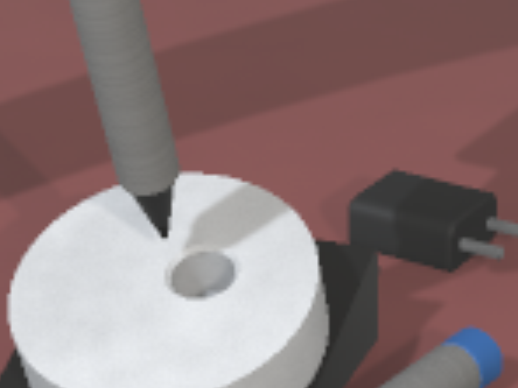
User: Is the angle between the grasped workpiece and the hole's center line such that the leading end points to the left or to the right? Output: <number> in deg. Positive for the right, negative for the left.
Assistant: 0
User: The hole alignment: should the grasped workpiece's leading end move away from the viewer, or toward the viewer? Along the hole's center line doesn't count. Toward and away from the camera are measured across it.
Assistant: toward
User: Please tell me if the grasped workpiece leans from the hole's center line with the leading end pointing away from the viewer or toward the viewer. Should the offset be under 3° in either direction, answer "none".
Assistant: none
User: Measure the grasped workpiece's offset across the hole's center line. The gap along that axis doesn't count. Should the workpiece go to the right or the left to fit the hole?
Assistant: It should go to the right.
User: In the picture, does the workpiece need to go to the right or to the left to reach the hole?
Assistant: It needs to go to the right.
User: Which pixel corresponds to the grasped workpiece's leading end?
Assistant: (165, 236)
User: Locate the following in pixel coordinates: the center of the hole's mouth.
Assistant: (201, 271)
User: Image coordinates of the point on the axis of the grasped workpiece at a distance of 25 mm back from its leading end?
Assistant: (150, 178)
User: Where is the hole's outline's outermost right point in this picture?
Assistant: (233, 263)
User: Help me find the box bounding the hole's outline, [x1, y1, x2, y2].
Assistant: [169, 247, 234, 295]
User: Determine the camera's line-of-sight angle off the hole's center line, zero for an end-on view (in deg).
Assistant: 45°
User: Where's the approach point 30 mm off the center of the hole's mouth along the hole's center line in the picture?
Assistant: (185, 202)
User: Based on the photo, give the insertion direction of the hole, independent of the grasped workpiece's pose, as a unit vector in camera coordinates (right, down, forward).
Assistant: [0.21, 0.65, 0.73]
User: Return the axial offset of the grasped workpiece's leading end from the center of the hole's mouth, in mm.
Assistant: 10.3 mm
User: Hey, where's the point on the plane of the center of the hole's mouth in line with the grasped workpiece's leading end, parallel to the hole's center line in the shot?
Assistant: (170, 259)
